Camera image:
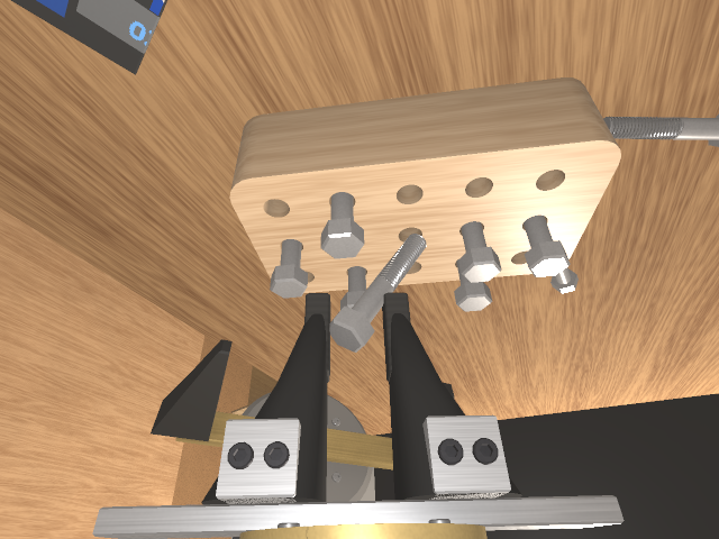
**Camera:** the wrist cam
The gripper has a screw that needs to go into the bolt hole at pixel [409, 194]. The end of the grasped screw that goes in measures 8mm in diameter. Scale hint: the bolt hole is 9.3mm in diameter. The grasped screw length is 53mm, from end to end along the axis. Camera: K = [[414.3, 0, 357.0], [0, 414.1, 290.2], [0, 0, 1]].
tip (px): [417, 241]
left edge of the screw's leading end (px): [408, 240]
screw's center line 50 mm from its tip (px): [348, 331]
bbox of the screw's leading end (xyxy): [408, 233, 426, 249]
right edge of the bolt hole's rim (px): [423, 192]
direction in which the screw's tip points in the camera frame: [0.52, -0.64, 0.57]
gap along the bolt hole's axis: 4 mm
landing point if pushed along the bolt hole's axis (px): [416, 234]

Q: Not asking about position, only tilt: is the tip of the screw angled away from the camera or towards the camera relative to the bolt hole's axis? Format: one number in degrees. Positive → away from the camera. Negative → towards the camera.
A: 16

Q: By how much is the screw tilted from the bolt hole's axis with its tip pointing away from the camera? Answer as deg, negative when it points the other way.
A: 16

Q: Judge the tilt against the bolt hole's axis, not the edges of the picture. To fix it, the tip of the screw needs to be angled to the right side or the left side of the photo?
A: It needs to be angled to the left side.

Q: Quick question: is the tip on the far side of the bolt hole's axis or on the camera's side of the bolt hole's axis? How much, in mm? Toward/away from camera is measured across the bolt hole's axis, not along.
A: far side, 21 mm
